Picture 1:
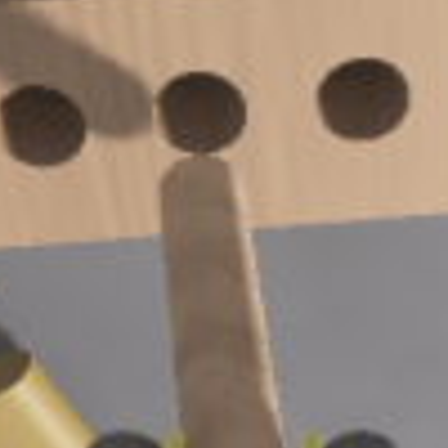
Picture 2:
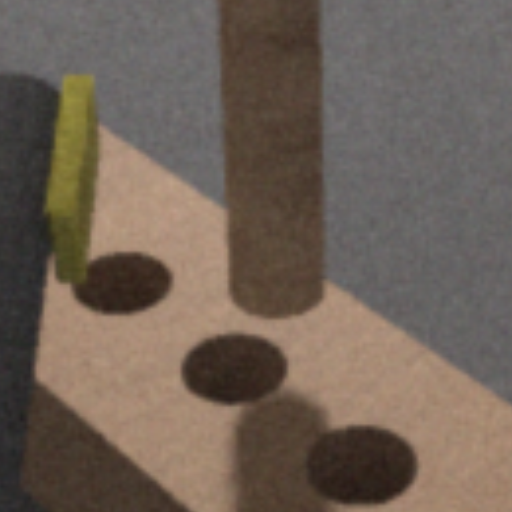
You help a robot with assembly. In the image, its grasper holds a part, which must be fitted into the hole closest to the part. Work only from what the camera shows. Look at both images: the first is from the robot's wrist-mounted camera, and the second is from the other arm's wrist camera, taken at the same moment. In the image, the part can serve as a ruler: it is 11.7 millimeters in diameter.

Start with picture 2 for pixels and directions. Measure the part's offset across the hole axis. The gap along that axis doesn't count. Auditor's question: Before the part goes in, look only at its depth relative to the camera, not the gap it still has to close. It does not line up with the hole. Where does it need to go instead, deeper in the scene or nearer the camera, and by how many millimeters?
Nearer the camera, 3.6 mm

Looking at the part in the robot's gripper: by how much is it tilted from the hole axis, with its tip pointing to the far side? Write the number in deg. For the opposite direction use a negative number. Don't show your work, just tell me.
-7

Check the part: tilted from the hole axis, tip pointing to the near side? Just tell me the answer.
Yes
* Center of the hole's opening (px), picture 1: x=200, y=113
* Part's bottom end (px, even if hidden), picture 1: x=199, y=186
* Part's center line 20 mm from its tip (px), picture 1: x=211, y=282
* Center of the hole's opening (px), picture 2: x=234, y=368
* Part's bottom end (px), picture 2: x=277, y=296
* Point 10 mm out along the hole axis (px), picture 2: x=230, y=304
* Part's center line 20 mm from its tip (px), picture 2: x=273, y=150
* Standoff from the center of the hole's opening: 7.9 mm
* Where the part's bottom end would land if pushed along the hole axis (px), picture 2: x=279, y=346
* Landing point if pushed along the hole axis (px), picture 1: x=200, y=155
